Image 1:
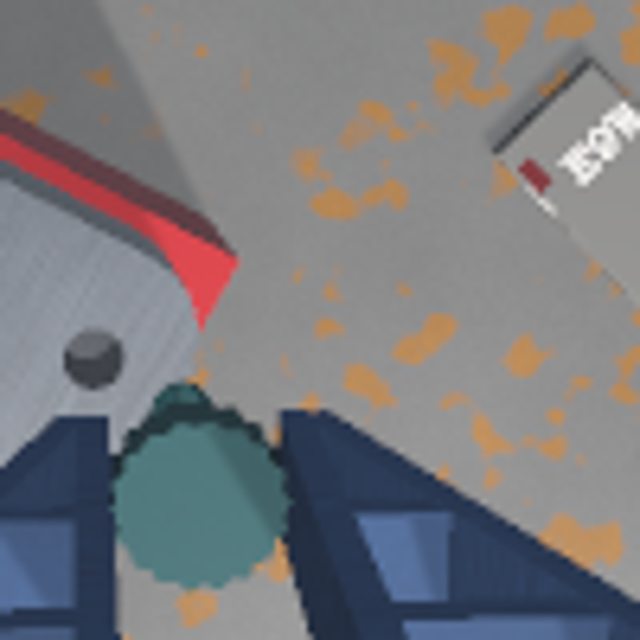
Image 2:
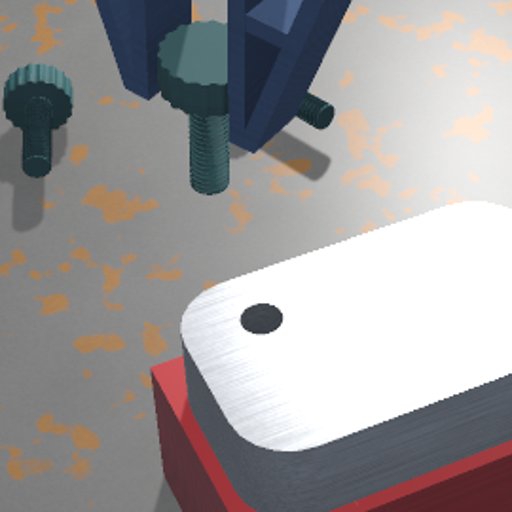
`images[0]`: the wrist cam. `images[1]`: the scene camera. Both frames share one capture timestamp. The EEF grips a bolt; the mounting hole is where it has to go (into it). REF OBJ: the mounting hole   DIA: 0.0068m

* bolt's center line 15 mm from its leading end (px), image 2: (209,105)
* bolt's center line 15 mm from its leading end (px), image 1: (192,465)
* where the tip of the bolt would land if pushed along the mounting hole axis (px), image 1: (152,338)
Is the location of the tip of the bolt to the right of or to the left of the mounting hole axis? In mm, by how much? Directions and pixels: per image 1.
7 mm right
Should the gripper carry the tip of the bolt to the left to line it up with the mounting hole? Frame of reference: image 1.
yes
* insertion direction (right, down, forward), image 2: [0.01, 0.74, 0.67]
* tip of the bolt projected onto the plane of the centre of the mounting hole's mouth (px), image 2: (220,310)
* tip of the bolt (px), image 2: (209,182)
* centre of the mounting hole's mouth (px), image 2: (261,318)
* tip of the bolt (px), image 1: (181,410)
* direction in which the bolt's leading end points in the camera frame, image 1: [0.01, -0.26, 0.97]
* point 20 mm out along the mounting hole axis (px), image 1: (108,412)
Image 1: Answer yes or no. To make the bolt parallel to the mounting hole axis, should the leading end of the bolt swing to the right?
no
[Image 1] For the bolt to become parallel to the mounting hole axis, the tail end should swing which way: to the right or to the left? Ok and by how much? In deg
4° right
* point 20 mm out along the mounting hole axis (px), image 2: (255,226)
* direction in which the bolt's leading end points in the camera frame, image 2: [-0.06, 0.73, 0.68]
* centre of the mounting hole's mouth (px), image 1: (93,359)
